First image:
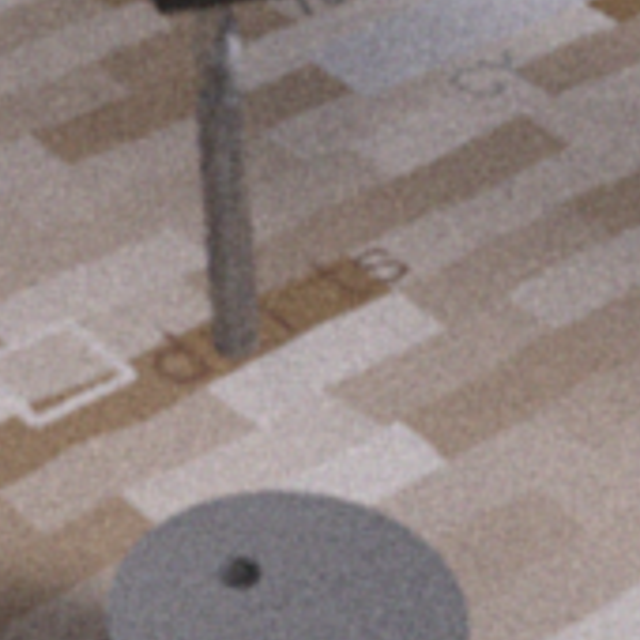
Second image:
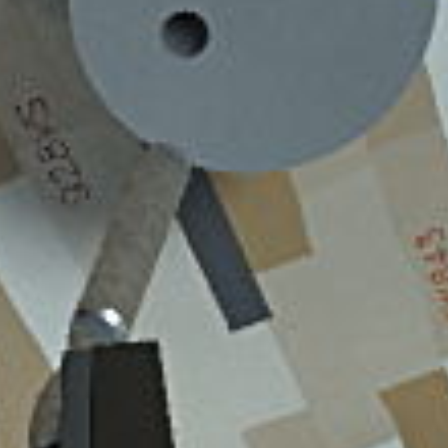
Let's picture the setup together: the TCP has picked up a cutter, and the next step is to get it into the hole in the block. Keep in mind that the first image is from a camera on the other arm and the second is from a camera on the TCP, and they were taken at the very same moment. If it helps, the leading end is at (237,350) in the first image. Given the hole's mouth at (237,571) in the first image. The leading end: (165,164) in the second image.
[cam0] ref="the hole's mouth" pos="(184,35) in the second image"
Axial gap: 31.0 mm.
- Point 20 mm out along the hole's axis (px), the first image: (245,443)
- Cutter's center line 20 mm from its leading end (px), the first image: (225,184)
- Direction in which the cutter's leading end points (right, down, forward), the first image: [0.06, 0.89, 0.45]
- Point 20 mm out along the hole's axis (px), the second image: (191,111)
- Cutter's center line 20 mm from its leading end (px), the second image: (123,270)
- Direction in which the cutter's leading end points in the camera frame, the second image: [0.18, -0.66, 0.73]
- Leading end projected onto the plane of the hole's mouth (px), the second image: (158,39)
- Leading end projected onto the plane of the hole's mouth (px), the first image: (226,555)
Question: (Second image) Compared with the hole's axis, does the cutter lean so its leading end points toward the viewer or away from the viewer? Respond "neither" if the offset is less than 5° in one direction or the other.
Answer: neither
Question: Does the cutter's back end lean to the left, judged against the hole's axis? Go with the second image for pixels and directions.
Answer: Yes
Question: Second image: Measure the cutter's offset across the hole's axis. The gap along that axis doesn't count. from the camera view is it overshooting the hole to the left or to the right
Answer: to the left
